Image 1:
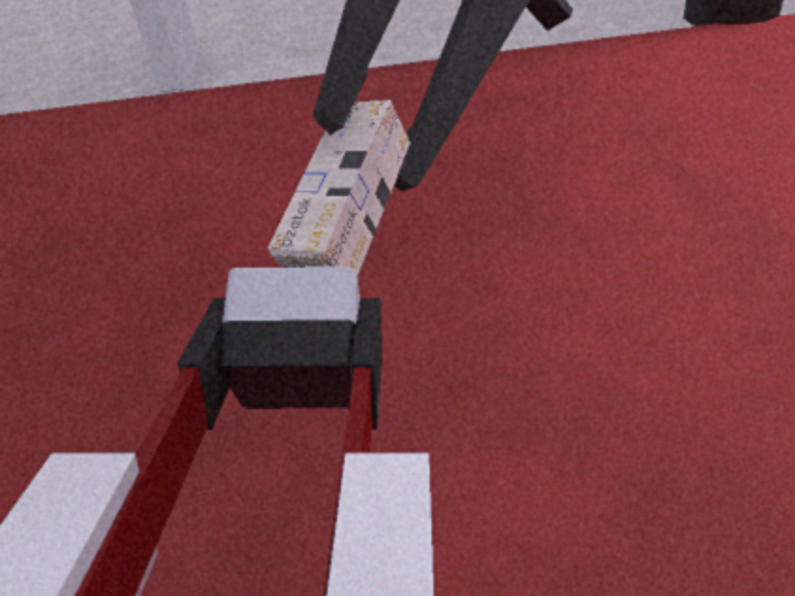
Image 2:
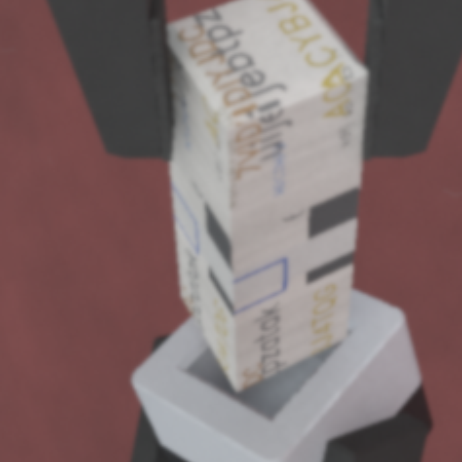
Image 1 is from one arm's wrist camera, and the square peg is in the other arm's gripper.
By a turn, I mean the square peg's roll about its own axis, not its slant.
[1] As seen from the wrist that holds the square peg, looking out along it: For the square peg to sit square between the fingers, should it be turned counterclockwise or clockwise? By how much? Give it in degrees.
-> clockwise, 28 degrees

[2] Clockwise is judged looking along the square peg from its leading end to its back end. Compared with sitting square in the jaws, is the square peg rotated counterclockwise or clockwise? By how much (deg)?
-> clockwise, 28 degrees

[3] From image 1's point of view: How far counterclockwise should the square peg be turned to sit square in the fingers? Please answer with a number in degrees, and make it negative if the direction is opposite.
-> 28

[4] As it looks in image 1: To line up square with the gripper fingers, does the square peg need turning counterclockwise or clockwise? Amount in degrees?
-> counterclockwise, 28 degrees
